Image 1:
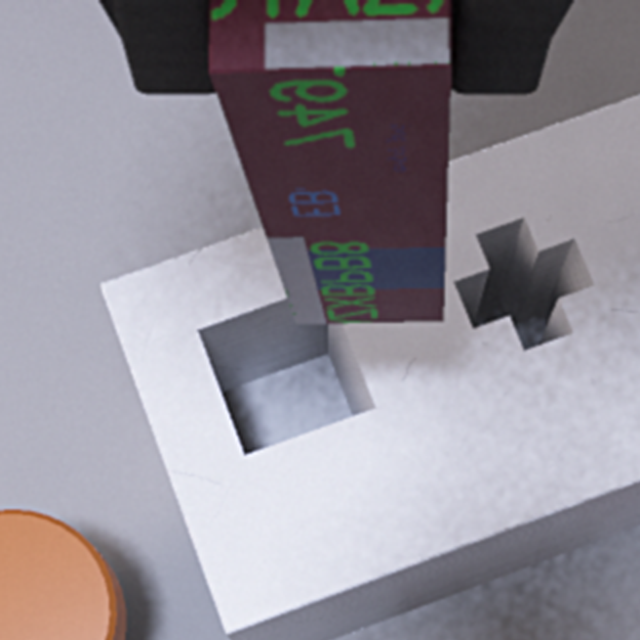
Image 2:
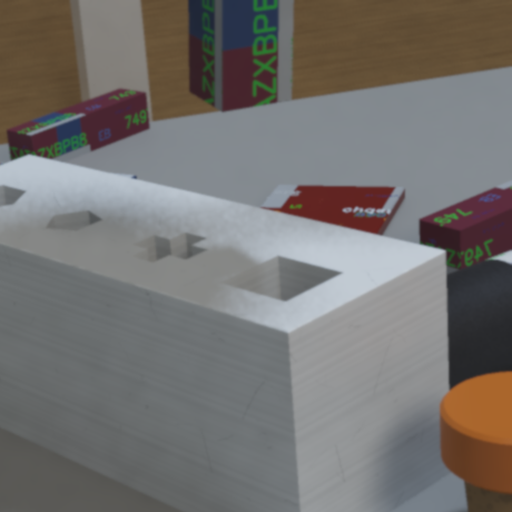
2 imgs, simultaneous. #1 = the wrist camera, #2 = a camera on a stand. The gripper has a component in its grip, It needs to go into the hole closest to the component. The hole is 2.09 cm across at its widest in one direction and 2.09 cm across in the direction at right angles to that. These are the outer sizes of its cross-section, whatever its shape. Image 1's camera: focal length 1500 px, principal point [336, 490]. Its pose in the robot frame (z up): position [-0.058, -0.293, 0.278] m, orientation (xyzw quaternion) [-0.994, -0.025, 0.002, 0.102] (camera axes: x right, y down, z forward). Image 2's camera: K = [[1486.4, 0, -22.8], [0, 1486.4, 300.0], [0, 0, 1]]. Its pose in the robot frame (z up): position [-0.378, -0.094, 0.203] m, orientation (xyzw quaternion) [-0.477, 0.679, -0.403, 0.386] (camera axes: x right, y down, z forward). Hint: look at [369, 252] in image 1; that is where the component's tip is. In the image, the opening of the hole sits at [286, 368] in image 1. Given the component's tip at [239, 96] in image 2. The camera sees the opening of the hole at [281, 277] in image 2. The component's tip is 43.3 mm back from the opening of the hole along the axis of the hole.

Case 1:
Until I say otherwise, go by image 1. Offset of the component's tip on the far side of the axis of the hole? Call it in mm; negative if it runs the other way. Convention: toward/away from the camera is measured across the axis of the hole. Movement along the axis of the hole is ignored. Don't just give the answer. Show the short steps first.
Image 1: bottom at [369, 252], hole at [286, 368]
Image 2: bottom at [239, 96], hole at [281, 277]
Let g be the gap along the axis, d the offset away from image 1's camera, and s the offset to the right in image 1
s ≈ 11.5 mm
In image 1 it looks 12.9 mm out along the axis: 0.28 g + 0.95 d - 0.09 s = 12.9
In image 2 it looks 43.6 mm out along the axis: 0.92 g - 0.18 d + 0.34 s = 43.6
Solving: g = 43.5 mm, d = 1.8 mm
Answer: 1.8
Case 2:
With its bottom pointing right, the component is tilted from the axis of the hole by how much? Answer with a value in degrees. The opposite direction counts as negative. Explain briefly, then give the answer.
Bottom at [369, 252]
50 mm back along its center line: [346, 79]
If it were straight, that would be at [382, 50]
The difference has a component of 36.9 px left
At about 11.27 px/mm, that's 36.9 / 11.27 = 3.3 mm
Its upper end leans asin(3.3 / 50) = 4° that way, so its bottom points right
Answer: 4
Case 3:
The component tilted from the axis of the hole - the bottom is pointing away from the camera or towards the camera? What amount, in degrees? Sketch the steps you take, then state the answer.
If it were straight, the component would be seen about 21° from end-on
It's seen about 18° from end-on
Its upper end leans 21 - 18 = 3° towards the camera, so its bottom points away from the camera
Answer: 3° away
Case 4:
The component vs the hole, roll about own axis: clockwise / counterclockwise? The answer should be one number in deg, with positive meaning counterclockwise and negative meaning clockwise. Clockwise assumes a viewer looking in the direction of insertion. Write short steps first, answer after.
Across its bottom, its midline runs from [296, 254] to [443, 250]
Matched to the hole, that would run from [301, 278] to [438, 226]
So it's rolled about 21° clockwise
Answer: -21
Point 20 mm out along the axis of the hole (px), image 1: [281, 327]
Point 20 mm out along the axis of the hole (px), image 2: [276, 199]
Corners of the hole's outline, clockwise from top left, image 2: [219, 282], [277, 255], [344, 272], [285, 301]
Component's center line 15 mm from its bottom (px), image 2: [239, 34]
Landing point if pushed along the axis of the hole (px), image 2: [252, 265]
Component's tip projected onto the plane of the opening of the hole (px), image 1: [363, 356]
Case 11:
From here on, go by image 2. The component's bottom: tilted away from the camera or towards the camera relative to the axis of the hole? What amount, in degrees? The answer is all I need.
2° away
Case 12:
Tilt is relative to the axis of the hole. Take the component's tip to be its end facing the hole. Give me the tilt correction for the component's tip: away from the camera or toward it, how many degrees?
Toward the camera, 2°
